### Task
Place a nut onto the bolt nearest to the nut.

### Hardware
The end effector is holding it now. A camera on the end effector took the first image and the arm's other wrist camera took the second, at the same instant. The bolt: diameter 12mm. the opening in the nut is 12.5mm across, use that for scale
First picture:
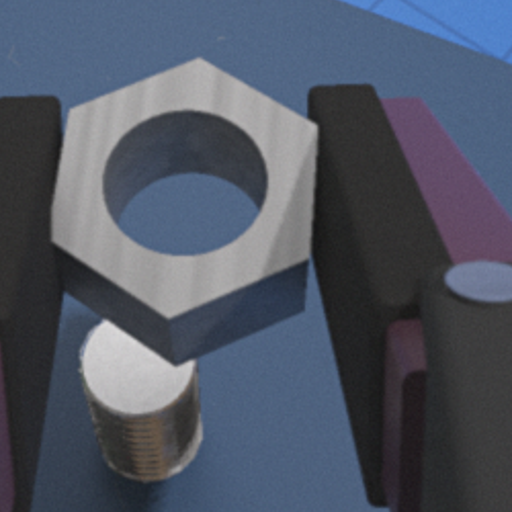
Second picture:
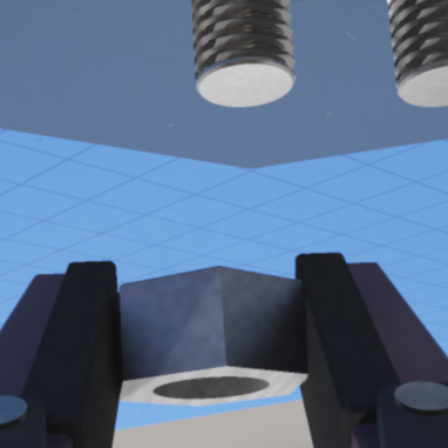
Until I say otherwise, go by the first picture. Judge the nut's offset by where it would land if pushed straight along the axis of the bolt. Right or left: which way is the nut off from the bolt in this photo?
It's off to the right.
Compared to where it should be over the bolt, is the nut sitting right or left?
right
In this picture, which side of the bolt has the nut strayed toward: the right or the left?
It has strayed toward the right.
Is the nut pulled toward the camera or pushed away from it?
pulled
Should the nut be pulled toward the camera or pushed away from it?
pushed
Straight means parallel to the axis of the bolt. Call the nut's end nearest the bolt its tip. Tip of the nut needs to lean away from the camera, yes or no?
No
